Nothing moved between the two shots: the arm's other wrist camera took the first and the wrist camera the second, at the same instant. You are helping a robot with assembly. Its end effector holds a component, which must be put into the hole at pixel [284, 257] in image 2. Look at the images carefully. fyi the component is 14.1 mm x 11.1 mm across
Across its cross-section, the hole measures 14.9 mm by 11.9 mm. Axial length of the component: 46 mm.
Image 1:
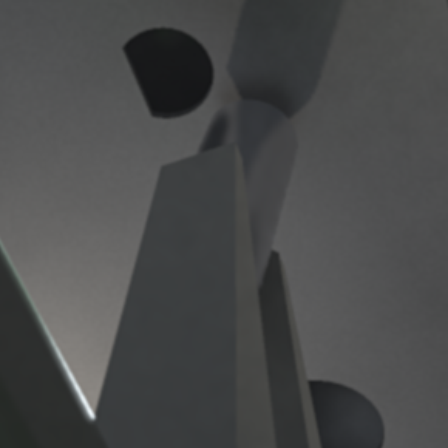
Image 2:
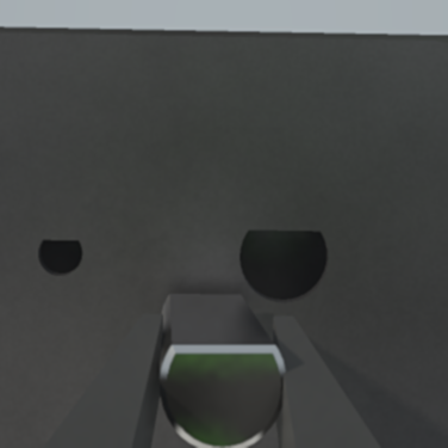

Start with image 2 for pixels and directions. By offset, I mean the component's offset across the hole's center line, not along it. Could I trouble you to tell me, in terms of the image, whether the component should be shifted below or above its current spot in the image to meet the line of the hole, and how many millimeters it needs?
Above, 9.1 mm

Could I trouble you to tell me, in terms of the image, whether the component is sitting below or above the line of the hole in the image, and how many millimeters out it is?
Below, 9.1 mm

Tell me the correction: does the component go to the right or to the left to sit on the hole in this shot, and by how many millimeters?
To the right, 13.2 millimeters

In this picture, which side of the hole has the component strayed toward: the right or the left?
It has strayed toward the left.

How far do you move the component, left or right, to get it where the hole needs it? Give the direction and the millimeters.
13.2 mm right

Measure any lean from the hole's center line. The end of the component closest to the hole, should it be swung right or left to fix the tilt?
It should be swung right.

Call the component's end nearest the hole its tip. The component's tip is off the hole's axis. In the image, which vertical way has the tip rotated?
Down

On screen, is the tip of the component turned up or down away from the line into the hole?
down

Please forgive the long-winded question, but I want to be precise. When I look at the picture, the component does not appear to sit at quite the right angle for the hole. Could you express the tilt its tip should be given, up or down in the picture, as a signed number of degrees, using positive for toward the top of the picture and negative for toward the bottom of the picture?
+7°
